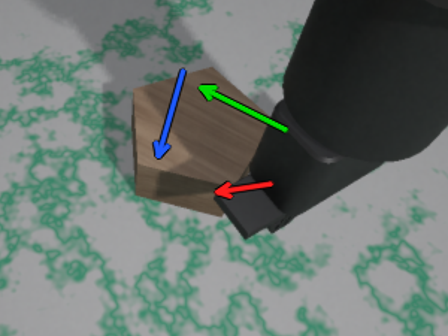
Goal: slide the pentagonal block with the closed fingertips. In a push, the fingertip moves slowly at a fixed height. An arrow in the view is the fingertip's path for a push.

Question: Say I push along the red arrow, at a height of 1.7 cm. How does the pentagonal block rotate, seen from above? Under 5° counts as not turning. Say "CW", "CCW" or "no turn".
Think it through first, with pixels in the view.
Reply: The push goes from (270, 184) to (217, 192).
In the view, it goes mostly left.
The center of mass is at (194, 140).
The push's line passes below the center of mass.
Pushing left, below the center of mass, turns it clockwise.
Answer: CW
